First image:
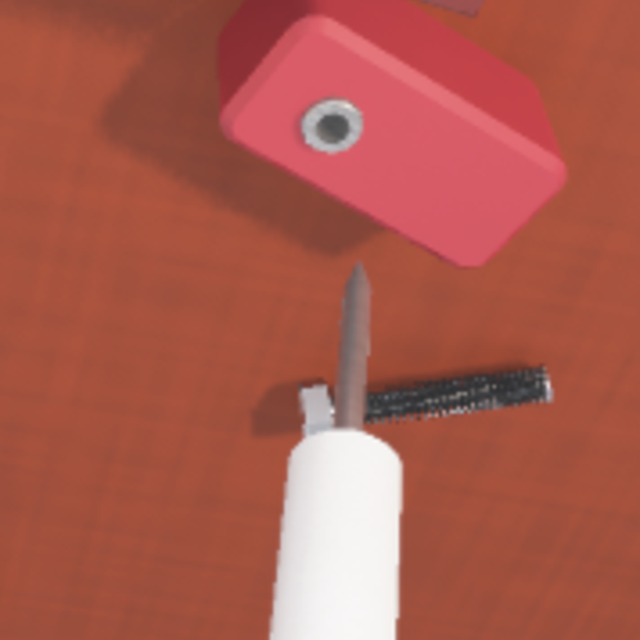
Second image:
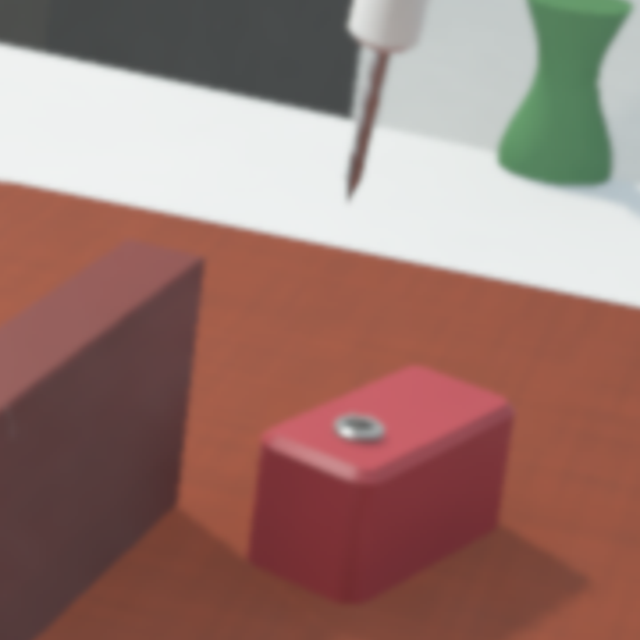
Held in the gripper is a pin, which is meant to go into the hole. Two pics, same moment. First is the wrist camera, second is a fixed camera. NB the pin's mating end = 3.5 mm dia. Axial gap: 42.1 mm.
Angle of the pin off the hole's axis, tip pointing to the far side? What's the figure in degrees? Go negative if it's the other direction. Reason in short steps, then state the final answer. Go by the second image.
If it were straight, the pin would be seen about 72° from end-on
It's seen about 64° from end-on
Its back end leans 72 - 64 = 8° to the near side, so its tip points to the far side
Final answer: 8
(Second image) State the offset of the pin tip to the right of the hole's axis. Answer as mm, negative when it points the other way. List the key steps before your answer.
Tip at (347, 204), hole at (359, 424)
Gap along the axis ≈ 42.1 mm
Pushed straight in, it lands at (319, 420)
Its miss has a component of 40.0 px left
Scale that way ≈ 5.5 px/mm
Offset = 40.0 / 5.5 = 7.3 mm
Final answer: -7.3
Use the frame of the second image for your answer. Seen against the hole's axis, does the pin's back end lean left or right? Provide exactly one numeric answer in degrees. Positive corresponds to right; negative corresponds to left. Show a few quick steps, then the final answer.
Tip at (347, 204)
30 mm back along its center line: (381, 52)
If it were straight, that would be at (368, 42)
The difference has a component of 14.4 px right
At about 5.78 px/mm, that's 14.4 / 5.78 = 2.5 mm
Its back end leans asin(2.5 / 30) = 5° that way, so its tip points left
Final answer: 5
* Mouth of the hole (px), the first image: (332, 128)
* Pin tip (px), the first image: (359, 262)
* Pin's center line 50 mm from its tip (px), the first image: (335, 593)
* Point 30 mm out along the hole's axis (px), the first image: (350, 249)
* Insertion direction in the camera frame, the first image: [0.00, -0.60, 0.80]
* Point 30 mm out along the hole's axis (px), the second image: (380, 271)
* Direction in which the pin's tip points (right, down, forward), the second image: [-0.16, 0.89, 0.42]
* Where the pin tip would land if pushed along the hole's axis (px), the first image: (332, 87)
